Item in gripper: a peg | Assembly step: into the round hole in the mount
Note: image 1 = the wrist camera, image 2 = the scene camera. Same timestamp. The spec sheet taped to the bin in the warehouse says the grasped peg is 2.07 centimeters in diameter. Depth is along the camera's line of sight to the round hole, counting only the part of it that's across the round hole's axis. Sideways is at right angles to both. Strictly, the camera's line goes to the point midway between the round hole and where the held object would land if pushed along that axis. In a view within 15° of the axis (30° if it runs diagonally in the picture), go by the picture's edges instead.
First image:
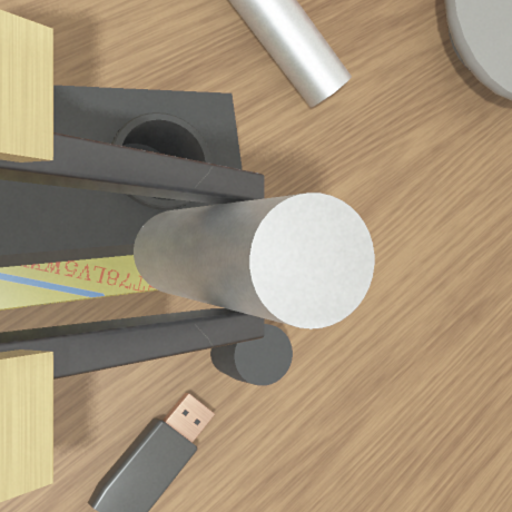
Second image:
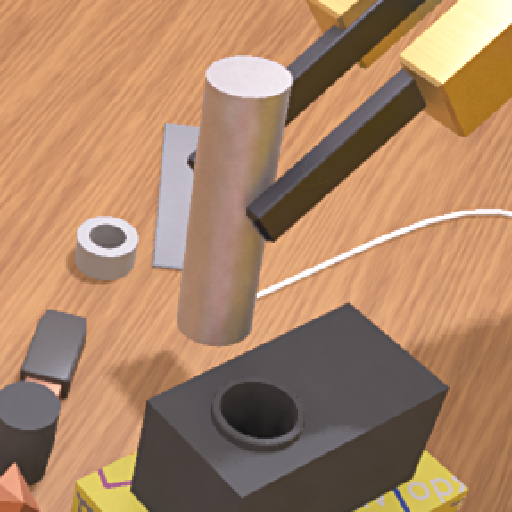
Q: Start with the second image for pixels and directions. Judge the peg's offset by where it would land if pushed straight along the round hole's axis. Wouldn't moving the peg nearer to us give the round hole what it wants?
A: Yes
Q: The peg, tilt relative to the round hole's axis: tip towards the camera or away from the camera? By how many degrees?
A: 6 degrees towards
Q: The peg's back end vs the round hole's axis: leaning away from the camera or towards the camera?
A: away
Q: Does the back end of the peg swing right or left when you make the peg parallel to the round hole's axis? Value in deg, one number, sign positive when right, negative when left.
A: 4
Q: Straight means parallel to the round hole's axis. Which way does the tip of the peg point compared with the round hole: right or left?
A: Right
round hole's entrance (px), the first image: (164, 159)
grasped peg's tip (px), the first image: (178, 252)
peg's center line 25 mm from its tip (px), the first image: (210, 254)
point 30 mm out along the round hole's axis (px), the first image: (201, 132)
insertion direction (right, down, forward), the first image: [-0.60, 0.09, 0.80]
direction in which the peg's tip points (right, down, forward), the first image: [-0.58, -0.02, 0.81]
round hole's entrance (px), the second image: (259, 409)
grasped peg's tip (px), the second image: (213, 323)
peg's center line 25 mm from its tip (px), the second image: (224, 249)
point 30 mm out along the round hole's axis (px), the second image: (279, 332)
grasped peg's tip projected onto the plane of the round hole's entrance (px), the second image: (207, 349)
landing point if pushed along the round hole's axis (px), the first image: (166, 256)
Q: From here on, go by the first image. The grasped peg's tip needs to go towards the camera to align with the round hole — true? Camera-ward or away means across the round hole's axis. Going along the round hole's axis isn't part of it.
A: no
